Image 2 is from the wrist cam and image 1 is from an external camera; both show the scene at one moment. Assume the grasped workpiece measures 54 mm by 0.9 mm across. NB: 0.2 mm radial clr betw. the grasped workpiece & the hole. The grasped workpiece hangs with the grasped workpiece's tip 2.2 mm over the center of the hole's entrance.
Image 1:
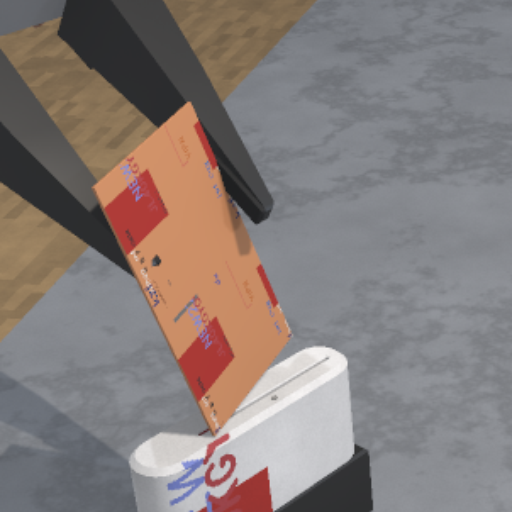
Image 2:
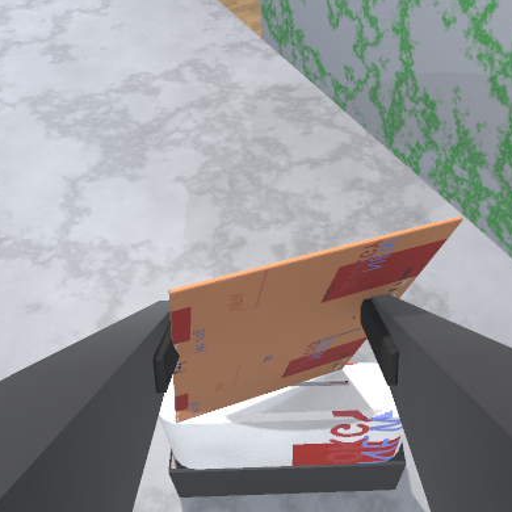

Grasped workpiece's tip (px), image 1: [254, 384]
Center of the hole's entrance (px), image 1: [266, 393]
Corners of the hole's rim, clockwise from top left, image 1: [200, 431], [324, 357], [327, 358], [203, 433]
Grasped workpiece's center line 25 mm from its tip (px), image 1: [224, 318]
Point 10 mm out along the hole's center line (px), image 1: [262, 367]
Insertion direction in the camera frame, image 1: [0.00, 0.87, 0.50]
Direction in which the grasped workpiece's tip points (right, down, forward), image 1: [0.28, 0.84, 0.47]
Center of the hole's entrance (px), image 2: [261, 384]
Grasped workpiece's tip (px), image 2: [262, 393]
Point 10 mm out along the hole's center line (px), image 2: [260, 367]
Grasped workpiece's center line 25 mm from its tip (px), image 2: [274, 367]
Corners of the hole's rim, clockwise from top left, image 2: [177, 385], [344, 380], [345, 384], [177, 389]
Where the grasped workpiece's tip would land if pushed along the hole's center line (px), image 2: [262, 397]
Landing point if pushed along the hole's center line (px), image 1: [255, 389]
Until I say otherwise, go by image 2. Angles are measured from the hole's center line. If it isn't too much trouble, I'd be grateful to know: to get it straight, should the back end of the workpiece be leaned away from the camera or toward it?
Away
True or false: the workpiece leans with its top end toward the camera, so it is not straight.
True
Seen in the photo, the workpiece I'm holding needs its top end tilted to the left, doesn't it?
Yes
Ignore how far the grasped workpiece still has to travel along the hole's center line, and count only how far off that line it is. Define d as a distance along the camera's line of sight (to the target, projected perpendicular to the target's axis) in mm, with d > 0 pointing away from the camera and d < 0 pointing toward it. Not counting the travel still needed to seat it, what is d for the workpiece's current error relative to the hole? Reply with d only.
-4.4
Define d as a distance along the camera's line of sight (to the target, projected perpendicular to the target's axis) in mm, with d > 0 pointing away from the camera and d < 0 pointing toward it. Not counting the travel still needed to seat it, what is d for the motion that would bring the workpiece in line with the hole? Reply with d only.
4.4
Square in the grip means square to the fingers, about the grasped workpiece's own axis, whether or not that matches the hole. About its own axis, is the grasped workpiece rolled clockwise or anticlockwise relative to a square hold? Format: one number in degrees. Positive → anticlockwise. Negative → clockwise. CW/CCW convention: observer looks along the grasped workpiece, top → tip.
19
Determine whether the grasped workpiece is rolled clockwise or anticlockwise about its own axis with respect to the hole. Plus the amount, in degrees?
20° anticlockwise
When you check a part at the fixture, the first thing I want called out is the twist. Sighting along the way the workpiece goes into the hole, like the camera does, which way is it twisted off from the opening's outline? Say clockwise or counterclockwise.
counterclockwise
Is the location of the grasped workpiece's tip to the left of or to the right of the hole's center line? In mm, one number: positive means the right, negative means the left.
0.2
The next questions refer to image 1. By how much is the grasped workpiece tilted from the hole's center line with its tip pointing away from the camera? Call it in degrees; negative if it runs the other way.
-4
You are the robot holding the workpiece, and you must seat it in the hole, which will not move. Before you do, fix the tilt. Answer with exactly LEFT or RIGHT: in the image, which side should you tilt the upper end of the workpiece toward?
RIGHT
